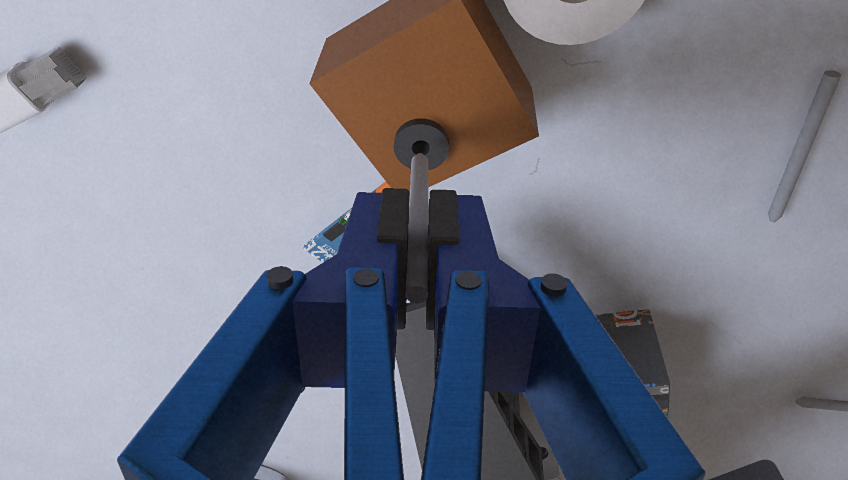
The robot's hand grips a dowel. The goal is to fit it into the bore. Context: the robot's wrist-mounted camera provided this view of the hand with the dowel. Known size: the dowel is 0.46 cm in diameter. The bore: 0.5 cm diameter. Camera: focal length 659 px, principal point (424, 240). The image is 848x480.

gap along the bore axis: 7 mm

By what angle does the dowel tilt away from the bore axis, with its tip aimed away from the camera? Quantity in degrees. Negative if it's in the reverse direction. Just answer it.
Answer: 5

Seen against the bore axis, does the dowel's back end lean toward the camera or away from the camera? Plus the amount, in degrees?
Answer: 5° toward

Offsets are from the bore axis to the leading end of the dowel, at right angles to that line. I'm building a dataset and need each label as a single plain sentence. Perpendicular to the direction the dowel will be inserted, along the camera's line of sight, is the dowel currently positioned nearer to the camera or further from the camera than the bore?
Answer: It is positioned nearer to the camera.

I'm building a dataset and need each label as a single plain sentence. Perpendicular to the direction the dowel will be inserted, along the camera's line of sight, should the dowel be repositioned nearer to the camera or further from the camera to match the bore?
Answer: It should be repositioned further from the camera.
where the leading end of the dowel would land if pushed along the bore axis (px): (421, 142)
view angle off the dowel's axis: 29°
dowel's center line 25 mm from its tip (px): (418, 208)
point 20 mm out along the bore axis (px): (417, 191)
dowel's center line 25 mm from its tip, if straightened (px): (414, 215)
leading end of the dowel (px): (420, 156)
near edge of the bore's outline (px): (421, 140)
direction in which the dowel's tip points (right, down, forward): [0.01, -0.60, 0.80]
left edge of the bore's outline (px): (412, 147)
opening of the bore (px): (421, 148)
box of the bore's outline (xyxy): [412, 140, 430, 155]
